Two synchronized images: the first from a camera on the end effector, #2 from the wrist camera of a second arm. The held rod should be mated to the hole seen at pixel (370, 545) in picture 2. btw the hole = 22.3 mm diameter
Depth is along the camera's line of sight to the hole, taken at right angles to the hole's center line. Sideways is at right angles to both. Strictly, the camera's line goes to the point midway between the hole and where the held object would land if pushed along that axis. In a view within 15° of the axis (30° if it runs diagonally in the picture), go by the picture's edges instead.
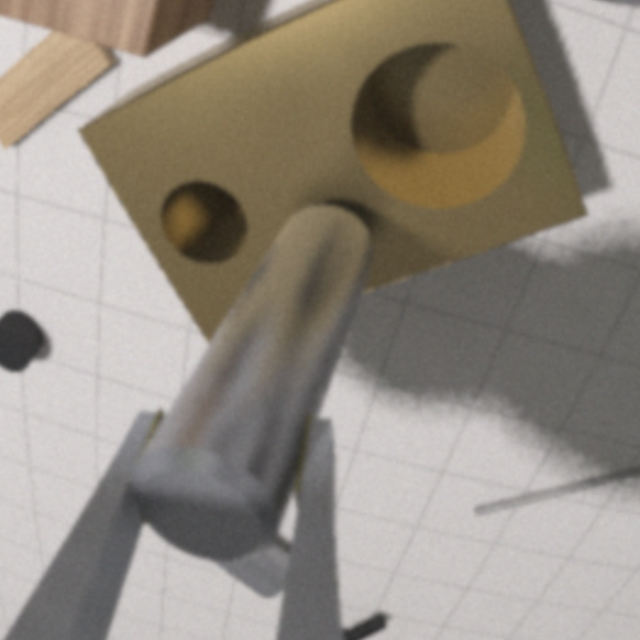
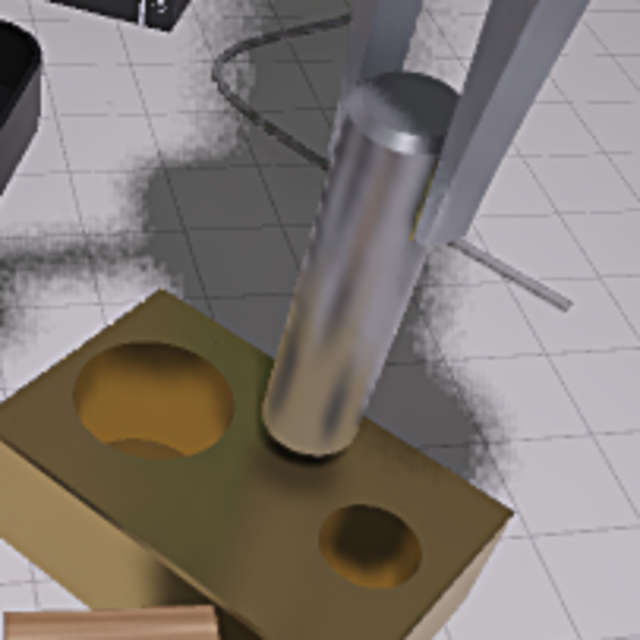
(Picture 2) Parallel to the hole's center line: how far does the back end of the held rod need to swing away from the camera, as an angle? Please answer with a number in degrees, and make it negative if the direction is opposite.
4
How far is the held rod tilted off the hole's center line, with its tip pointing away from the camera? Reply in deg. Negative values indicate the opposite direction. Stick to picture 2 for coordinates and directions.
4
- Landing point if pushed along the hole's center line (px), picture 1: [332, 234]
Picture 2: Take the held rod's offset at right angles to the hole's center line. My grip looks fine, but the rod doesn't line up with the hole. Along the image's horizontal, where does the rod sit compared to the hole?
To the left of it.
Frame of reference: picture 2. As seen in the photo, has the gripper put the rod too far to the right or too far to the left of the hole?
It has put it too far to the left.
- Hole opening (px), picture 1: [203, 223]
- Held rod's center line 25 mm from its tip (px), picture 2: [333, 346]
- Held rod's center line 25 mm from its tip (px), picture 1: [301, 300]
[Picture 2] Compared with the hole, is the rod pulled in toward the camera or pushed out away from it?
Pushed out
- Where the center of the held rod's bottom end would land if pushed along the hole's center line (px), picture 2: [303, 439]
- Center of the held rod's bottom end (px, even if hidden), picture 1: [328, 246]
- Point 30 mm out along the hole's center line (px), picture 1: [160, 287]
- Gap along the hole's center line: 6.0 mm
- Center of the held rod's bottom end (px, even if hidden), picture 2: [308, 422]
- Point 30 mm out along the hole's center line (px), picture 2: [409, 453]
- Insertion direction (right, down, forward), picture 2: [-0.07, 0.63, 0.78]
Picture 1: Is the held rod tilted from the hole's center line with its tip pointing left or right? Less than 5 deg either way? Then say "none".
none
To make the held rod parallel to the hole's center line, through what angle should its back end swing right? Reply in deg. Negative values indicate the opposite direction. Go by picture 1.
4
